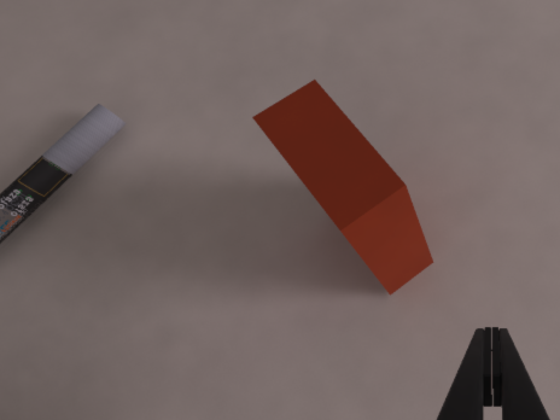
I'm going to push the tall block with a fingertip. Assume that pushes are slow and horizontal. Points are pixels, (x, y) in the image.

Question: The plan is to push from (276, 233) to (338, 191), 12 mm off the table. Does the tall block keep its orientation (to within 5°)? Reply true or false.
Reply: false
